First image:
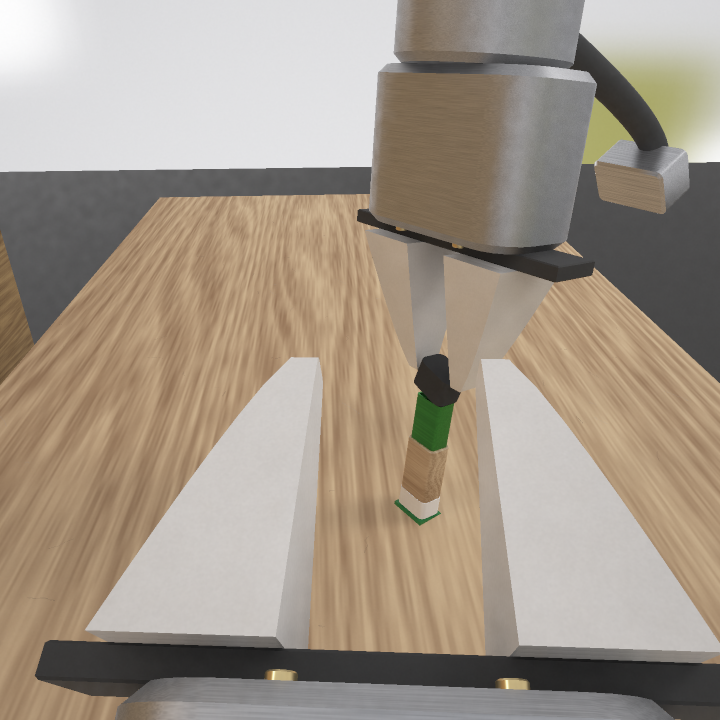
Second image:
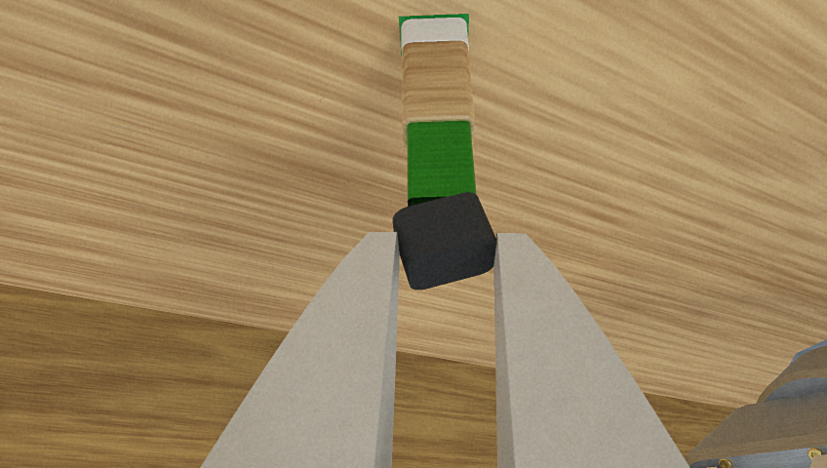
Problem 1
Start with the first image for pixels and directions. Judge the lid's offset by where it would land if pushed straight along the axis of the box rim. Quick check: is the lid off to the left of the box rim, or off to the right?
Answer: It's off to the left.
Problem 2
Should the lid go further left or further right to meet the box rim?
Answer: right
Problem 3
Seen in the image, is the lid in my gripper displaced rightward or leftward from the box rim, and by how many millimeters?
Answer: Leftward, 0.9 mm
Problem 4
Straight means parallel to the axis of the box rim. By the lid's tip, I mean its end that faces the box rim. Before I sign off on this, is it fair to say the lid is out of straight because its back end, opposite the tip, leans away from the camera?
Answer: No
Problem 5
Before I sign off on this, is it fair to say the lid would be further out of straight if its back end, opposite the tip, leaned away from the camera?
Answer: No
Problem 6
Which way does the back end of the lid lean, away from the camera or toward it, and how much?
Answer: Toward the camera, 10.3 degrees.
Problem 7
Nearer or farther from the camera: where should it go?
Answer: nearer
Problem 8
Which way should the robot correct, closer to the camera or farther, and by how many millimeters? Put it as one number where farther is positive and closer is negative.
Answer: -1.5 mm
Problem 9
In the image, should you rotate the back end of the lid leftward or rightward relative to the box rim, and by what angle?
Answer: Leftward, 11.2°
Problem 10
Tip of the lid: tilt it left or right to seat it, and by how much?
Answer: Right by 11.2°
